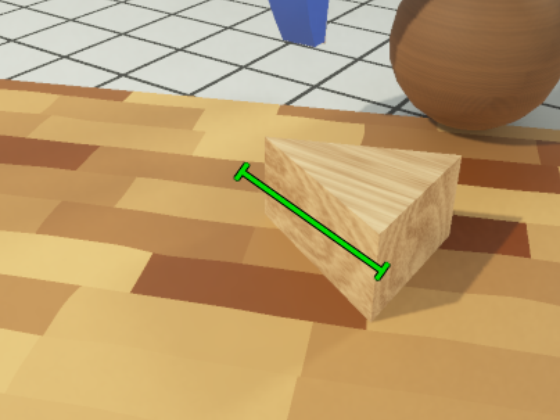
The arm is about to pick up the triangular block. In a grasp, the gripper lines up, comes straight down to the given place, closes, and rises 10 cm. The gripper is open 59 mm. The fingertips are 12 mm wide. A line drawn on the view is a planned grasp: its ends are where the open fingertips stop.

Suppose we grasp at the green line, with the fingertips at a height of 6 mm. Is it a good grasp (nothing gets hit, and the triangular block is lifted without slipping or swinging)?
No
